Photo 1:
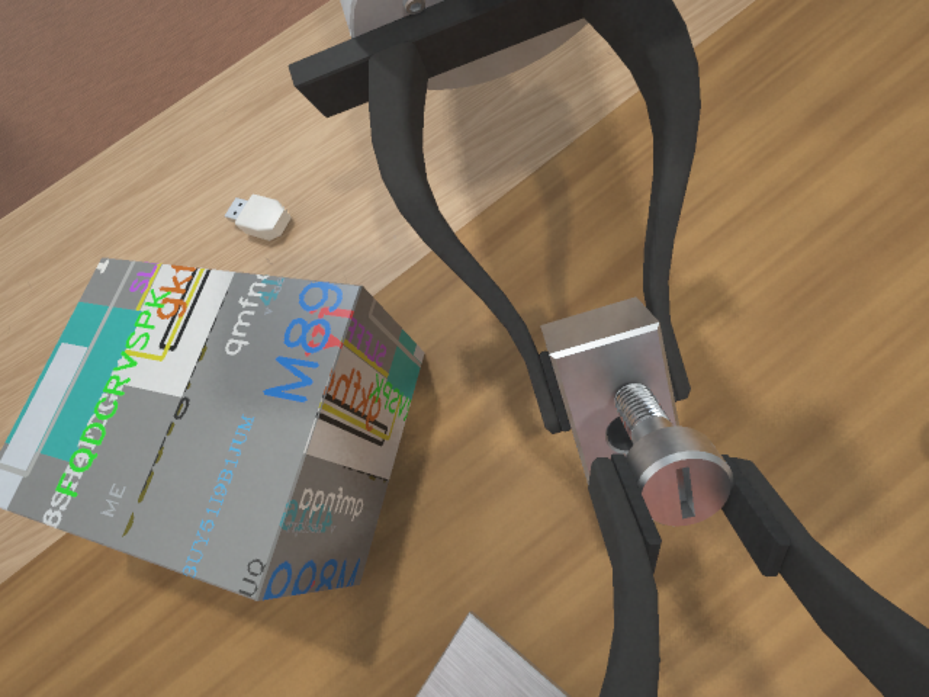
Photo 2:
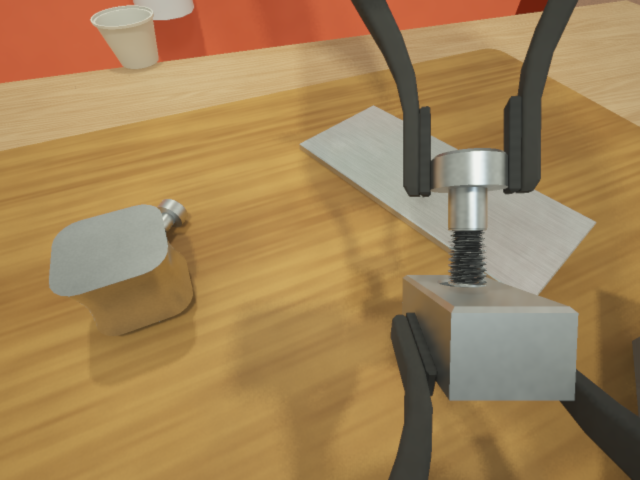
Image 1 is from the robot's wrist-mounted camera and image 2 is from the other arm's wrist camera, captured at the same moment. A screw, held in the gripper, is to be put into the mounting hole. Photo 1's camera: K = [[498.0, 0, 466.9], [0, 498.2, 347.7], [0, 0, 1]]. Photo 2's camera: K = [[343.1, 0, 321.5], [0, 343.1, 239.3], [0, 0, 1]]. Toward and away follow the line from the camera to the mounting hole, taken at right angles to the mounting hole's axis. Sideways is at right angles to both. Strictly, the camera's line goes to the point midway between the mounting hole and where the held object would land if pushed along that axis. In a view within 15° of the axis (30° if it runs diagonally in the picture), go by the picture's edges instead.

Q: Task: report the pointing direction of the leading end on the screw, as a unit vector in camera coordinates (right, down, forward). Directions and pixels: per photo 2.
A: [0.00, 1.00, 0.02]
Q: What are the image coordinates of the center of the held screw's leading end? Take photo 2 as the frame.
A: (466,284)
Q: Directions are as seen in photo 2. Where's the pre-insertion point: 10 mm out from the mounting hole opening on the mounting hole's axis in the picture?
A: (460,242)
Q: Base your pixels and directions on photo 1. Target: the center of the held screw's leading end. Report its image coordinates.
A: (633,398)
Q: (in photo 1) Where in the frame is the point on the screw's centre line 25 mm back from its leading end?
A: (679,482)
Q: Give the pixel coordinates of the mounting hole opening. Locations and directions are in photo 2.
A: (459,283)
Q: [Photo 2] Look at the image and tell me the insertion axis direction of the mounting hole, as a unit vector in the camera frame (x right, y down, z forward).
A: [0.00, 1.00, 0.06]
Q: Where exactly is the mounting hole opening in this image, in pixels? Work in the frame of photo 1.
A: (629,434)
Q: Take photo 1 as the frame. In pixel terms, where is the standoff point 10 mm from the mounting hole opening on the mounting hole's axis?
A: (643,462)
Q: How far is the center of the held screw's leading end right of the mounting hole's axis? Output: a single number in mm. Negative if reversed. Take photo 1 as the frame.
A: 4
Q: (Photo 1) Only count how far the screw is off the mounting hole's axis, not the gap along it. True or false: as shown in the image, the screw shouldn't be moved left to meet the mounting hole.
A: False
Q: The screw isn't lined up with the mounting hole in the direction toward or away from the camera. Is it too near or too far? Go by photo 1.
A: Too near
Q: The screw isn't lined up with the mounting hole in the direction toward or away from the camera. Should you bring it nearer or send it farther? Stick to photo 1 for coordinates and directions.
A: Farther
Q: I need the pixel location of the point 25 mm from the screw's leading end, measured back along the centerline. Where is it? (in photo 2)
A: (467,167)
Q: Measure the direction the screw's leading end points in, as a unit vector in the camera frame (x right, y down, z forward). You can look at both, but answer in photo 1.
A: [0.00, -0.44, 0.90]
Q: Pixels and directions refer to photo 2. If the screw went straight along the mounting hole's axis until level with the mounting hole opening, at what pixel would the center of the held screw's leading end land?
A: (466,291)
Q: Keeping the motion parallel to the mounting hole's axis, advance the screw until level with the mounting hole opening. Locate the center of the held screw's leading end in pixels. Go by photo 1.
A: (631,395)
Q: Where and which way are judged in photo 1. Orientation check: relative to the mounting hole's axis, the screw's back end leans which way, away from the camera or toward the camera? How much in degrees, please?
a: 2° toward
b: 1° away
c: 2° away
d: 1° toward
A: c
